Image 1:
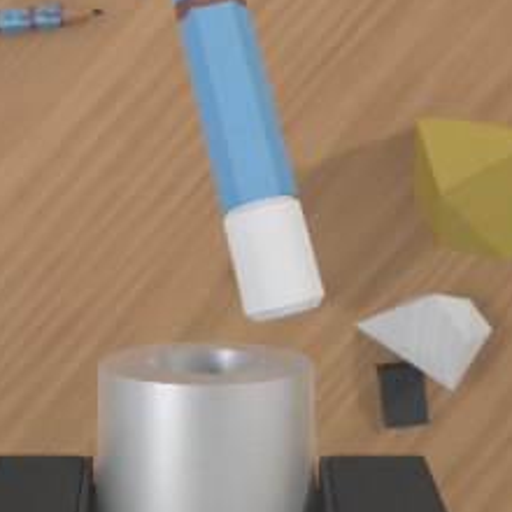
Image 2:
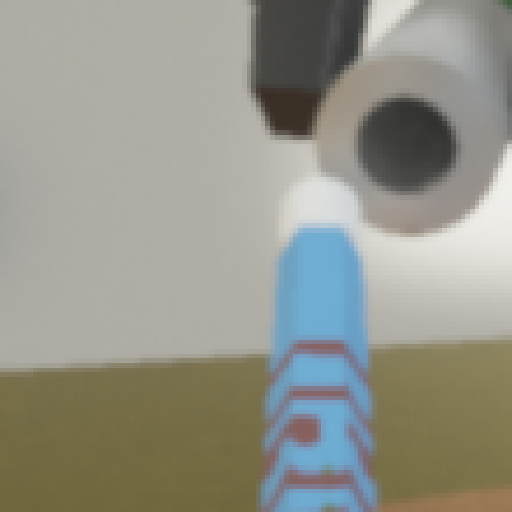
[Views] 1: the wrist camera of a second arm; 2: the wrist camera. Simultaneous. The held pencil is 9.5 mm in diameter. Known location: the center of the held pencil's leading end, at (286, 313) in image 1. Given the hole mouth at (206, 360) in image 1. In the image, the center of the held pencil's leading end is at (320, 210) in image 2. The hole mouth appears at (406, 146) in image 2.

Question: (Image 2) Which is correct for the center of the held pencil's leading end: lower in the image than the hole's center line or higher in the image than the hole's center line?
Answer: lower
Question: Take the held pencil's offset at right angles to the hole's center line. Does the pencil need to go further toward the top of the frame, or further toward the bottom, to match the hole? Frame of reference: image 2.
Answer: Further toward the top
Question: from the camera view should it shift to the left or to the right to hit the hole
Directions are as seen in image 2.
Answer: to the right
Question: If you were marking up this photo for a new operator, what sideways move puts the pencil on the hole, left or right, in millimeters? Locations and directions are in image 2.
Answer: Right, 9.4 mm
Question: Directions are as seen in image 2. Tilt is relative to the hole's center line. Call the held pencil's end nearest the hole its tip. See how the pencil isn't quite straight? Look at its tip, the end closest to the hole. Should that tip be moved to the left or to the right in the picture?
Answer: Right
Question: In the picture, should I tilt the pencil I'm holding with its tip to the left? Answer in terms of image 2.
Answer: No
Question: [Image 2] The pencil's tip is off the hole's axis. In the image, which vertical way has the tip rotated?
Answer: Up
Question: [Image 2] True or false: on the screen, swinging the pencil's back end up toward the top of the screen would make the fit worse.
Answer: False
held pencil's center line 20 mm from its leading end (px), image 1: (244, 143)
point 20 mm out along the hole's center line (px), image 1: (206, 164)
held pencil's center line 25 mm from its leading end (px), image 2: (319, 314)
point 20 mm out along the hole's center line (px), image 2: (372, 196)
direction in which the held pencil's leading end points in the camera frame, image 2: [0.00, -0.38, 0.92]
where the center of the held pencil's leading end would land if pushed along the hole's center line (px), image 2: (327, 201)
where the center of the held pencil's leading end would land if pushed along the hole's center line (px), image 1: (287, 346)
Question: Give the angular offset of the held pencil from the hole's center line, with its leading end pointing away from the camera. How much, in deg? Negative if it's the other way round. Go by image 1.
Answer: -6.8
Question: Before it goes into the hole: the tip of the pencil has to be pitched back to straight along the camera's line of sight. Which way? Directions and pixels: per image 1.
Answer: Away from the lens
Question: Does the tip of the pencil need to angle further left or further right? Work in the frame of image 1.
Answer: Further left
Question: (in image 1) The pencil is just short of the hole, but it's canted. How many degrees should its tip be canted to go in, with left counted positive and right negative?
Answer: +13.3°
